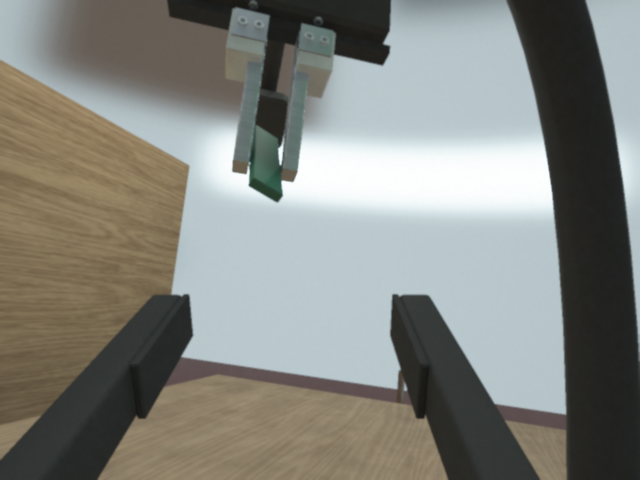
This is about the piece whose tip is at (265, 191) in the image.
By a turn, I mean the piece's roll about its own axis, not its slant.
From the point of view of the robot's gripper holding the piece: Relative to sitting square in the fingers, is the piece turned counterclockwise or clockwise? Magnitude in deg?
24 degrees counterclockwise
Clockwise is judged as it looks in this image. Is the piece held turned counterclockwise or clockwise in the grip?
clockwise
